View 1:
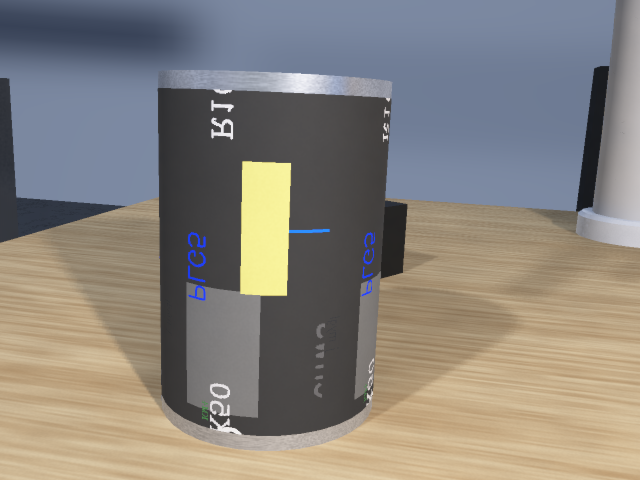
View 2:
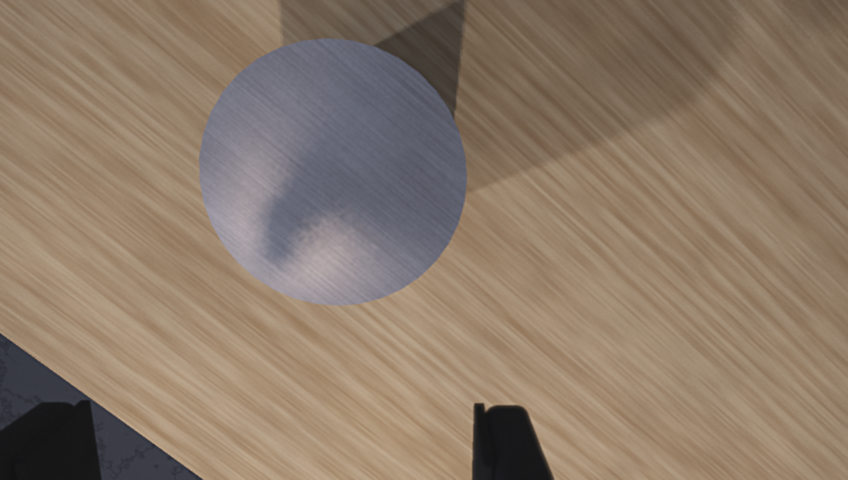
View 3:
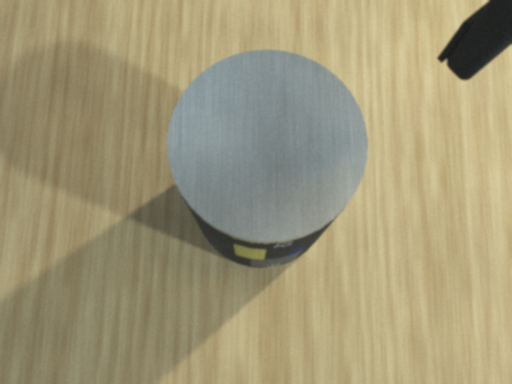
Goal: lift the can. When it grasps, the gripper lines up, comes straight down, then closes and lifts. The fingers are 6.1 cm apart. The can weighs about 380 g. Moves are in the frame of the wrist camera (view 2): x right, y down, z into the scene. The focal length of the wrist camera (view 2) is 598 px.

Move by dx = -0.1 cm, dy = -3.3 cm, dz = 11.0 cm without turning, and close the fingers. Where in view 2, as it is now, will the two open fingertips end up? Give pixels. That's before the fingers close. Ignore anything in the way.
(267, 240) and (443, 241)

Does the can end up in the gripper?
No

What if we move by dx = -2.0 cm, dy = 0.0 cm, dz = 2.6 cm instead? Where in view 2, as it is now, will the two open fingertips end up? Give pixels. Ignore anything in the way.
(69, 403) and (363, 405)

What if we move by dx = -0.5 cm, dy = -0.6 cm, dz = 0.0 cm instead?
(69, 413) and (442, 415)
